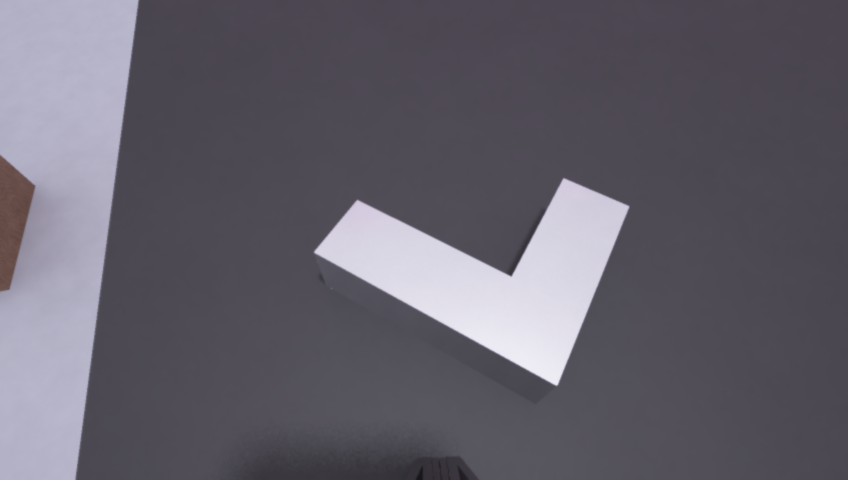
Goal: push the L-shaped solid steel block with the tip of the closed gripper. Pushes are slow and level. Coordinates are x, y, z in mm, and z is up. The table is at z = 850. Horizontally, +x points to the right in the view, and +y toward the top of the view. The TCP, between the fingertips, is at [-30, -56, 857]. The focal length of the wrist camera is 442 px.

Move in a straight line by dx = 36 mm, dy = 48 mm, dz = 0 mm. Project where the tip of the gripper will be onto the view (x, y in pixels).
[527, 338]

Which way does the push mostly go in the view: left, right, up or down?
up

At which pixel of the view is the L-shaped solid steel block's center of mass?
[488, 283]

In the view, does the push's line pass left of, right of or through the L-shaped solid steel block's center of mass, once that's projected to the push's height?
Right of it

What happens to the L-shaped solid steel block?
It slides, and turns counterclockwise by about 20° (seen from above).

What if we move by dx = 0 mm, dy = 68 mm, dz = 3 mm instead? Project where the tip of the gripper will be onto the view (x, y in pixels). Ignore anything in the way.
[436, 287]
